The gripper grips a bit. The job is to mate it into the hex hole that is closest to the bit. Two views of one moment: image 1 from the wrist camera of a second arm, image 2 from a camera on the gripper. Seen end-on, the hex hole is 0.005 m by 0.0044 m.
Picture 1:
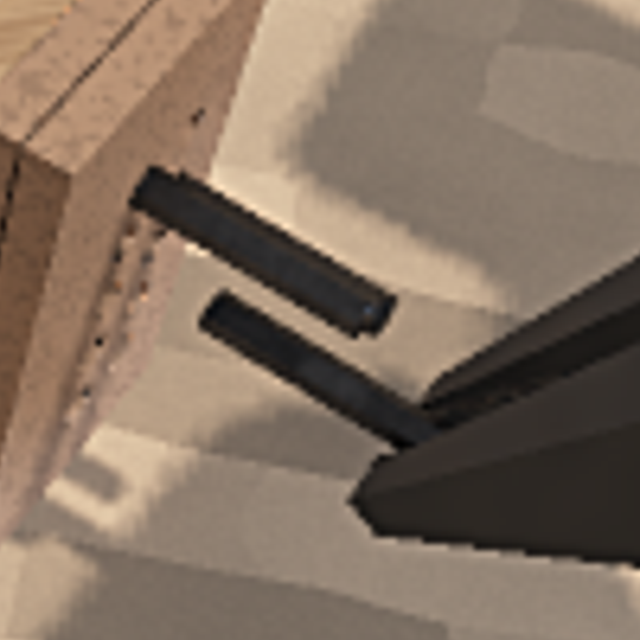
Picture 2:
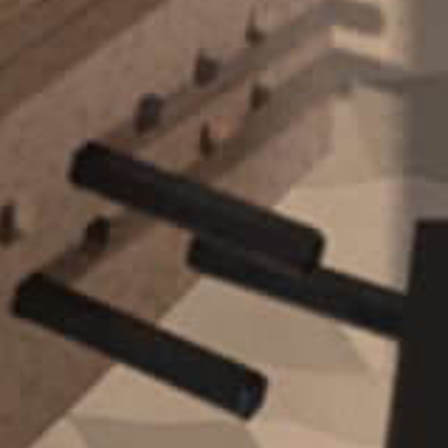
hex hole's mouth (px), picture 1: (124,244)
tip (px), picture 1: (208,307)
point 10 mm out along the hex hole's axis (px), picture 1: (212,297)
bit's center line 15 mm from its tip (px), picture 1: (343,388)
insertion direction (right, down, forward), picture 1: [-0.79, -0.50, 0.35]
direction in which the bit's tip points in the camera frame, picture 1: [-0.81, -0.51, 0.30]
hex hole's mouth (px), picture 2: (96,236)
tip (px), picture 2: (196,248)
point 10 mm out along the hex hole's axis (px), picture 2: (182,272)
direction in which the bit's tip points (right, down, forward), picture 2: [-0.90, -0.26, 0.34]
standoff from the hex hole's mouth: 9.8 mm
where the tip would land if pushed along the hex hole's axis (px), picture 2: (114,214)
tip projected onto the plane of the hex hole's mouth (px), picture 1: (124,255)

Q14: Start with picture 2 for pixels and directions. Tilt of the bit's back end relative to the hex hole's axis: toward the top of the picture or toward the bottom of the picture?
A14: up

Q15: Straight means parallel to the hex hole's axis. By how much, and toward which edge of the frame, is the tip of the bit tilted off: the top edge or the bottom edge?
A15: 3° toward the bottom edge

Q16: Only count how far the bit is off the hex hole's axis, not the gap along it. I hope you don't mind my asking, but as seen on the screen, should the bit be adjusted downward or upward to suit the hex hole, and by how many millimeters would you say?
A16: Downward, 2.6 mm

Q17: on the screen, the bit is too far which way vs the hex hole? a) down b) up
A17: b

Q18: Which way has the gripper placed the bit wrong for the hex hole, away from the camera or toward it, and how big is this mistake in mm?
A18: Away from the camera, 1.2 mm.

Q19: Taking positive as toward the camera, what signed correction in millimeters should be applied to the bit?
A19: +1.2 mm
